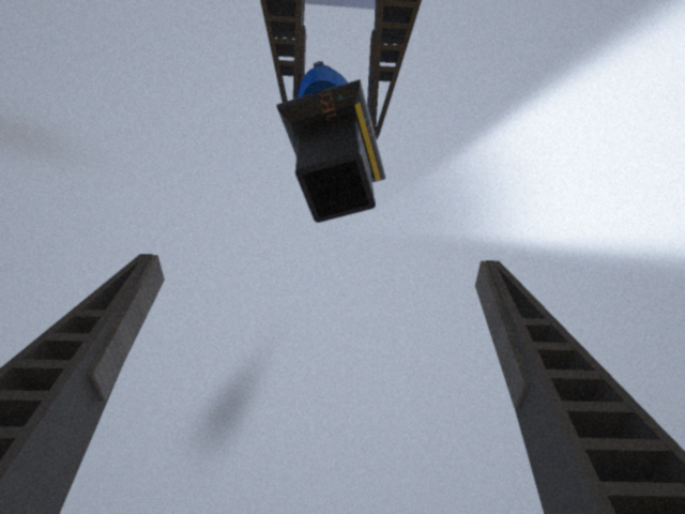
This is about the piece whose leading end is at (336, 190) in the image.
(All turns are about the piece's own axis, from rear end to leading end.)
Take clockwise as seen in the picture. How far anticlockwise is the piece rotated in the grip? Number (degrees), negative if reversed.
19

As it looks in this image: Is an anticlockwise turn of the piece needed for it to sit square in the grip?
no
